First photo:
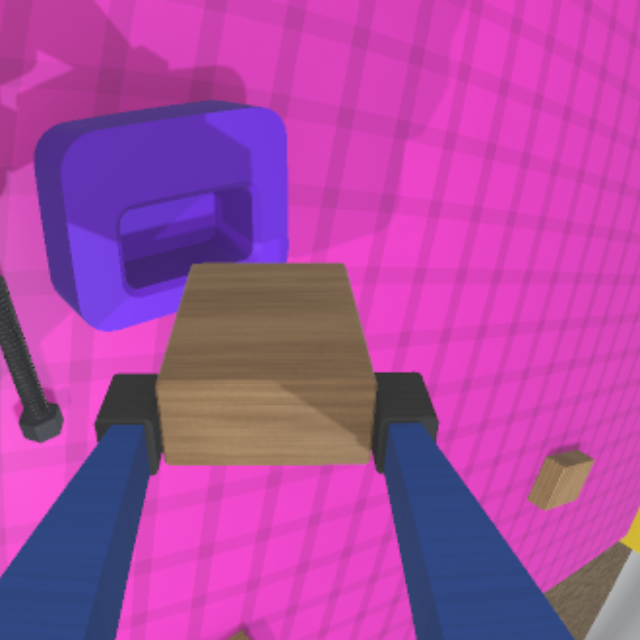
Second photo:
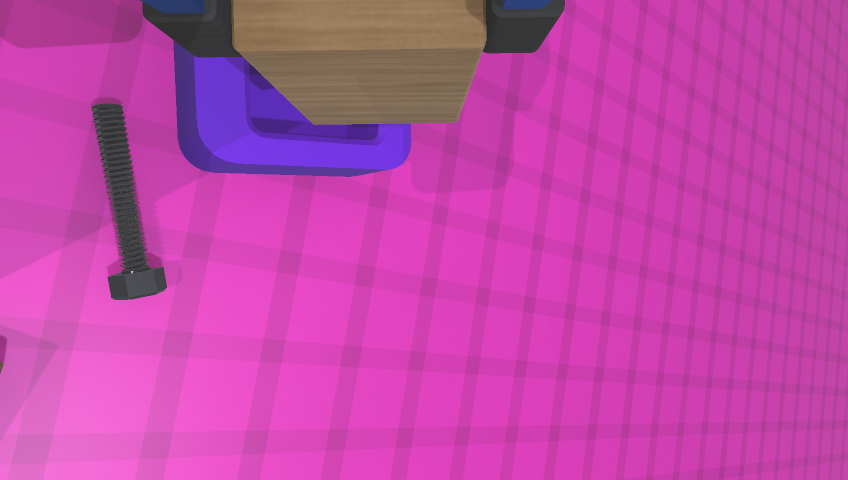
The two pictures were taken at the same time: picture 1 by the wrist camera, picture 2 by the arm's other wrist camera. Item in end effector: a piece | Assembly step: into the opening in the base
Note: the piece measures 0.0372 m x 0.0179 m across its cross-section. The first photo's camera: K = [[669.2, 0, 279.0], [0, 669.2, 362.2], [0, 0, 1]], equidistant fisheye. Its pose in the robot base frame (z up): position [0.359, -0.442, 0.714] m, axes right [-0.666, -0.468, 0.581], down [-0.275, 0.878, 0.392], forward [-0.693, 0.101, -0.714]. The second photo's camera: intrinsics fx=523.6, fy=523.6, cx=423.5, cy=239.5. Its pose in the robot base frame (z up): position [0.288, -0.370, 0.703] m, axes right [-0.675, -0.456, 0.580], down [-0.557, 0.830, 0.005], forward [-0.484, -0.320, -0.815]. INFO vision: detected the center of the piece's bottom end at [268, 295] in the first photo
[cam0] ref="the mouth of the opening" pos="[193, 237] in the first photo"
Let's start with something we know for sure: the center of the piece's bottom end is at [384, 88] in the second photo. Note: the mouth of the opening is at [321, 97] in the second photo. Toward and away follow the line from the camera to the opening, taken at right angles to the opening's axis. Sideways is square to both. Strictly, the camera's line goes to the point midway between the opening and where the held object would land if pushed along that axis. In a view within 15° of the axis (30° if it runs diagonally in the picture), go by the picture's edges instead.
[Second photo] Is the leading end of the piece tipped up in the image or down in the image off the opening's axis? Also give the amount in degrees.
15.9° down

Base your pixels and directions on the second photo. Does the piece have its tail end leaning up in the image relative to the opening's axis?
Yes

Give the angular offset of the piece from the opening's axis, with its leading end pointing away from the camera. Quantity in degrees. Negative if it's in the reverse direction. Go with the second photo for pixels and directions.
31.6

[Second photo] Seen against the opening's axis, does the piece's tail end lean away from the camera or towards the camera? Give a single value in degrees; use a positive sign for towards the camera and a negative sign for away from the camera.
31.6

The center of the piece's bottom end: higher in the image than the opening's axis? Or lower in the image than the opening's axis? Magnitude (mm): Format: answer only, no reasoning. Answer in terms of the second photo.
5 mm lower

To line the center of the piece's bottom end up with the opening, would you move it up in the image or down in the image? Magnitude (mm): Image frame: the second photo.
5 mm up
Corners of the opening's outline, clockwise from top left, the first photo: [121, 214], [255, 185], [257, 259], [130, 294]
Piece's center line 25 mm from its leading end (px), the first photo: [267, 343]
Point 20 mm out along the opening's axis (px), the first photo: [230, 256]
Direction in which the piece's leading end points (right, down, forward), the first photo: [-0.01, -0.49, 0.87]
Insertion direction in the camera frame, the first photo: [-0.58, -0.39, 0.71]
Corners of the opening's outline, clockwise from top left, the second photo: [250, 48], [379, 70], [381, 140], [253, 130]
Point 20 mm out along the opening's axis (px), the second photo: [351, 82]
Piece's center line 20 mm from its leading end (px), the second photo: [377, 63]
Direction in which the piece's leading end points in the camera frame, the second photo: [-0.01, -0.02, 1.00]
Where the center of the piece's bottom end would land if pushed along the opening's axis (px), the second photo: [322, 115]
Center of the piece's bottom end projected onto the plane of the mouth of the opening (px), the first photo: [195, 255]
